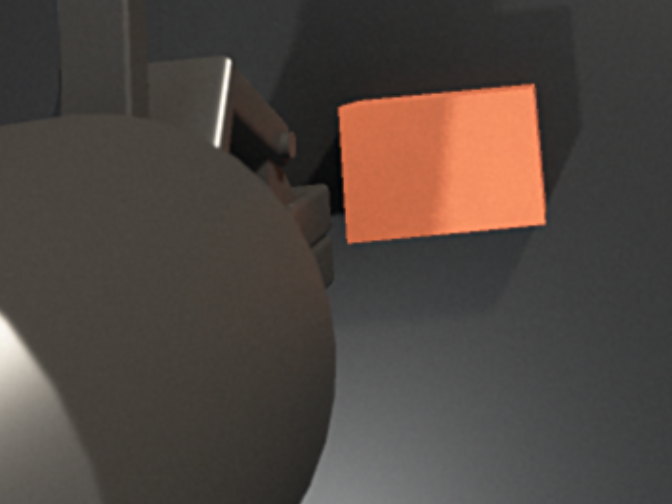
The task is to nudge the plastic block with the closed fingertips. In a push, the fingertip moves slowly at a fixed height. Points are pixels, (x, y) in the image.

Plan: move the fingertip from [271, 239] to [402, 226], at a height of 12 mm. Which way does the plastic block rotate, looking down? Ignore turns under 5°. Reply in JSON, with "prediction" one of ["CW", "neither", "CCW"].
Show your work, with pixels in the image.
In the image, it goes mostly right.
The center of mass is at [446, 159].
The push's line passes below the center of mass.
Pushing right, below the center of mass, turns it counterclockwise.
Answer: {"prediction": "CCW"}
